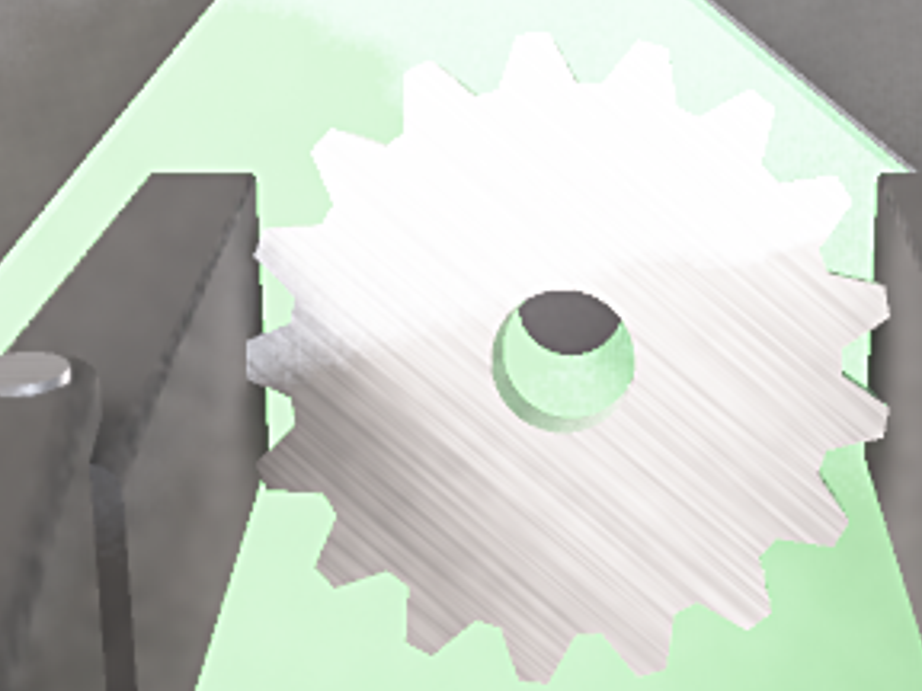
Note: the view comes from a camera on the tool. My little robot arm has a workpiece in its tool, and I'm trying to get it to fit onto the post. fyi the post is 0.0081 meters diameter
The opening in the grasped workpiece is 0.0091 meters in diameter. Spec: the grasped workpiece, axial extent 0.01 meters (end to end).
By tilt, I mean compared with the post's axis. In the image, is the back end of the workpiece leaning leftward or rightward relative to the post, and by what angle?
Leftward, 3°
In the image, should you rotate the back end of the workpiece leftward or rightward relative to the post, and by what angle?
Rightward, 3°
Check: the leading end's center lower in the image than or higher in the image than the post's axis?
Lower
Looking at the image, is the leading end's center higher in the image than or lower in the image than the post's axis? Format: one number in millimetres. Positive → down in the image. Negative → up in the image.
2.3
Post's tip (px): [570, 302]
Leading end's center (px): [571, 350]
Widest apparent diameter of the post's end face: 107 px
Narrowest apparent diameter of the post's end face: 106 px
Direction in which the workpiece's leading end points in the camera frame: [0.05, -0.06, 1.00]
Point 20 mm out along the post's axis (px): [571, 316]
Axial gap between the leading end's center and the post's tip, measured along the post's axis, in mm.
Can't tell exactly when looking along the axis: roughly 10 to 28 mm. A look from the side would help.
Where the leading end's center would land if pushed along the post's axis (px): [570, 332]
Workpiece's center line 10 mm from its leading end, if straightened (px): [571, 361]
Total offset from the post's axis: 2.3 mm
